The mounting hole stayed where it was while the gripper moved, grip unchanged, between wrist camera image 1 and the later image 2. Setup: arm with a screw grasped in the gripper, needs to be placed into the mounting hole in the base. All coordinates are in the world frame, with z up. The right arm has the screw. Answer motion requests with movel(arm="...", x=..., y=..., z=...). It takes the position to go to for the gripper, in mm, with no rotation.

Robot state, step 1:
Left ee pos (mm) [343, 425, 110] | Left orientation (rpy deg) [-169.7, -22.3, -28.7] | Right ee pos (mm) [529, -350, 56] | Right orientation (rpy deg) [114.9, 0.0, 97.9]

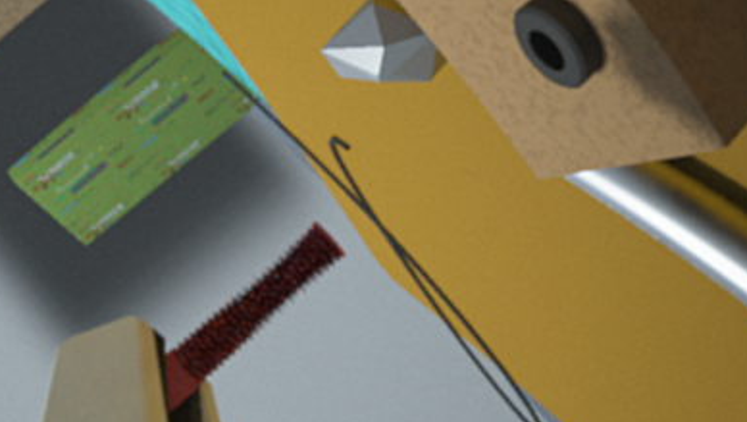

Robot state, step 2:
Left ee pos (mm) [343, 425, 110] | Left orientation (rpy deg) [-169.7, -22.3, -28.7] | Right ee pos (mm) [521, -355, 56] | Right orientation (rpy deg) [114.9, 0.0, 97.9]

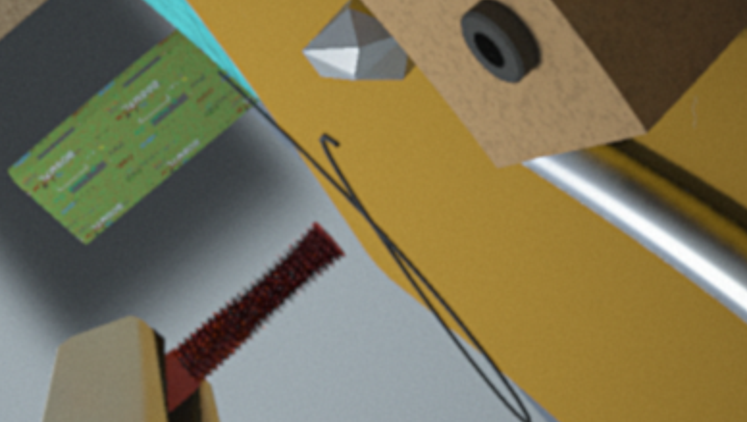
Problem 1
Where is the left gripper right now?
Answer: [343, 425, 110]

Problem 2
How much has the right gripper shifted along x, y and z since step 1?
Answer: [-8, -5, 0]
